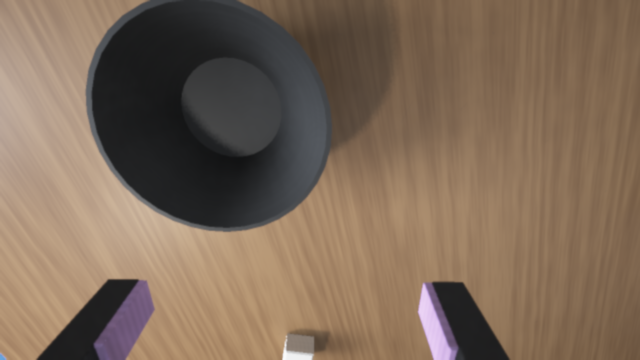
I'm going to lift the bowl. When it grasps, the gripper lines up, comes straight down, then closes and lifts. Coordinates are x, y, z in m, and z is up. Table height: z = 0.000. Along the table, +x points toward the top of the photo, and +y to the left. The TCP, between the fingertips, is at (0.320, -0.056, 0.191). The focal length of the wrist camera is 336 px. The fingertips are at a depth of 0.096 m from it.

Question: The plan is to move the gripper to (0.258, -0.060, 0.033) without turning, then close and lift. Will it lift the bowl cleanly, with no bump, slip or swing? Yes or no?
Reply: No
